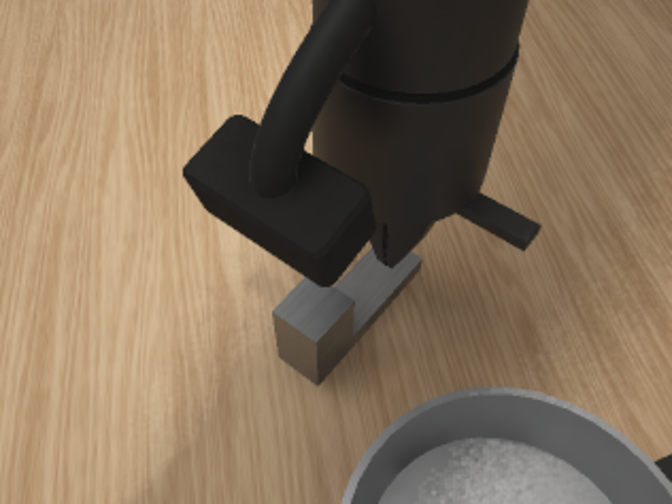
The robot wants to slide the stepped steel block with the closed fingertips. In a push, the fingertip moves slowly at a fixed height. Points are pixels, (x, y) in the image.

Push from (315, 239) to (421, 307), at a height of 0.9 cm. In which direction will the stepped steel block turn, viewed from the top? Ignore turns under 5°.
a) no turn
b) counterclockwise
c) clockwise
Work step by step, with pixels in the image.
In the image, it goes mostly right.
The center of mass is at (335, 314). Projected to the push's height, it's at (335, 322).
The push's line passes above the center of mass.
Pushing right, above the center of mass, turns it clockwise.
Answer: c
